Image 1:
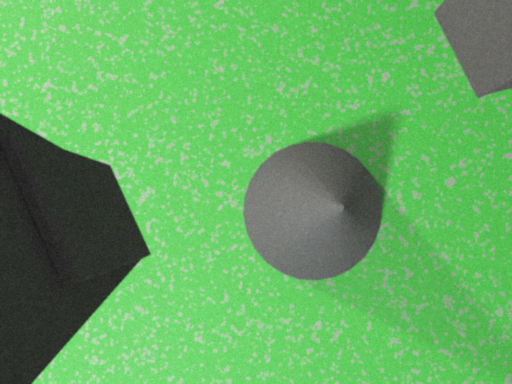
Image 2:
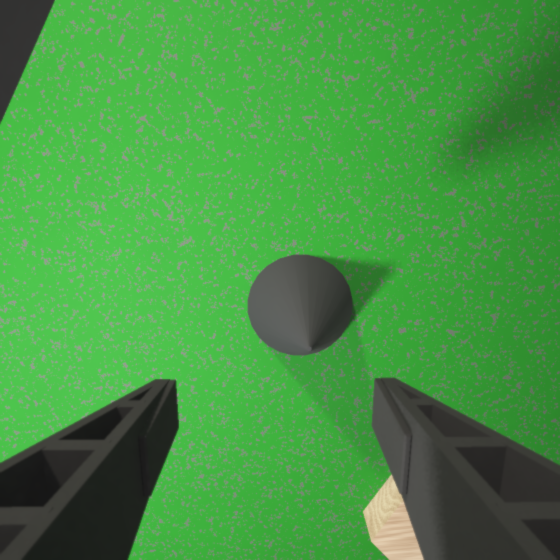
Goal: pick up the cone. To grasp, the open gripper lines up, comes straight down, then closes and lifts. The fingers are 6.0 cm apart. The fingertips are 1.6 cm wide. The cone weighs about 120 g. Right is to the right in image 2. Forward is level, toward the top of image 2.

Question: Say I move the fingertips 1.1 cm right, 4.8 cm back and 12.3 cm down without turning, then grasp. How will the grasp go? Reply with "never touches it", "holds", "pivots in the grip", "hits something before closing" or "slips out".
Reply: never touches it

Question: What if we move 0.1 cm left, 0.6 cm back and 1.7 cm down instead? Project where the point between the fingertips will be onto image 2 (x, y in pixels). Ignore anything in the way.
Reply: (273, 393)

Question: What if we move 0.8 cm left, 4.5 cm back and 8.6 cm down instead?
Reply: (261, 393)
